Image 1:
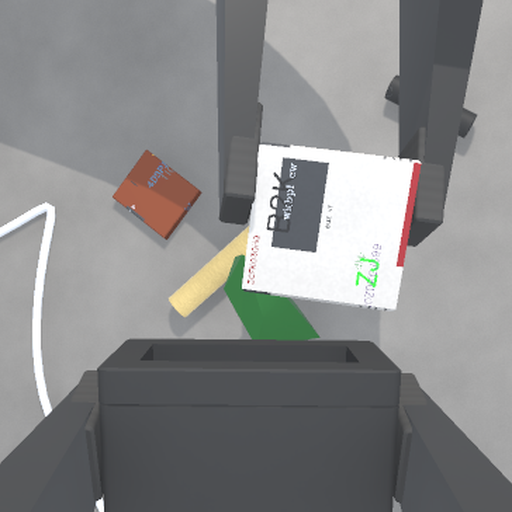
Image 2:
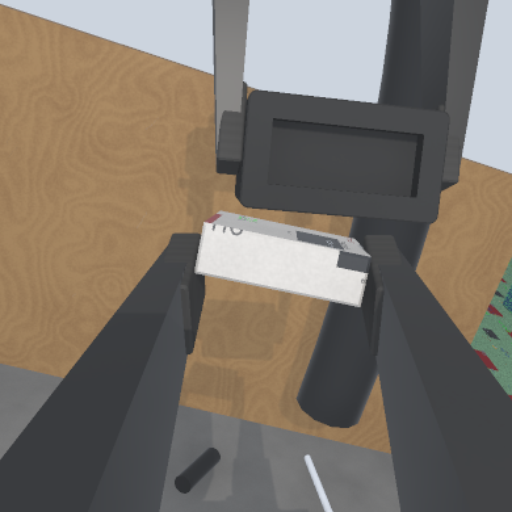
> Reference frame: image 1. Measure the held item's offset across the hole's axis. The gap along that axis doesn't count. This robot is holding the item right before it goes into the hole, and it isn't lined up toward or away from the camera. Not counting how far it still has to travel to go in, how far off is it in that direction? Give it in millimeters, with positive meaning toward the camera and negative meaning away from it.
-22 mm
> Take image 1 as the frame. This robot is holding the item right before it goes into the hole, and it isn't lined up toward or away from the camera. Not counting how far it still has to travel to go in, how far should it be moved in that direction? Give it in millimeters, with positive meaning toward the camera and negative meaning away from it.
+22 mm
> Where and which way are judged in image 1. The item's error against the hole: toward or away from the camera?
Away
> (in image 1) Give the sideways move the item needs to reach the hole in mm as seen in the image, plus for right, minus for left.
-13 mm
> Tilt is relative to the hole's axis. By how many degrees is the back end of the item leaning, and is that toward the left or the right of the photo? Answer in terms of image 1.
7°, toward the right.
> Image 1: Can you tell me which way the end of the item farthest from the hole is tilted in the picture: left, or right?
Right
